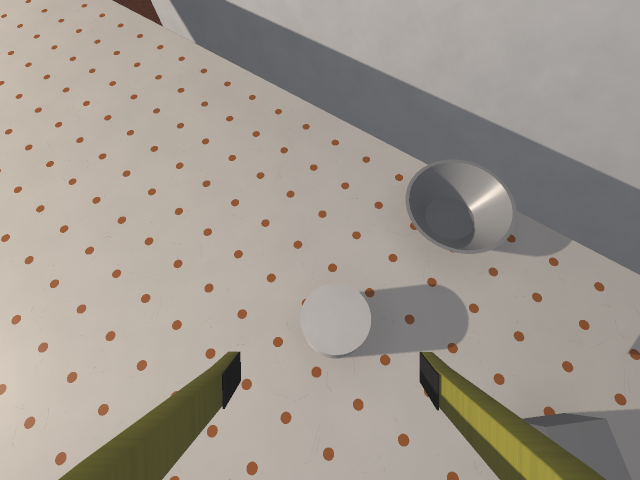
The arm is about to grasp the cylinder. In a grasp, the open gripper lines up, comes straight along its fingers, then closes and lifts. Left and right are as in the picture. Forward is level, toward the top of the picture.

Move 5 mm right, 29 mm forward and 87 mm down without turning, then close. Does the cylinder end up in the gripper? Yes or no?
No

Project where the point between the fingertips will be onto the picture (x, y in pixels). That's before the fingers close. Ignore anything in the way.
(335, 331)

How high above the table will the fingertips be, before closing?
40 mm

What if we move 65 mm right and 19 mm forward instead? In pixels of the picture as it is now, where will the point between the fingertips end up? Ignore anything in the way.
(454, 327)

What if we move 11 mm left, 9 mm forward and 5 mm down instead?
(309, 348)

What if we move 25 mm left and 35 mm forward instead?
(282, 298)

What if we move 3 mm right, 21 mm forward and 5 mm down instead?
(334, 326)
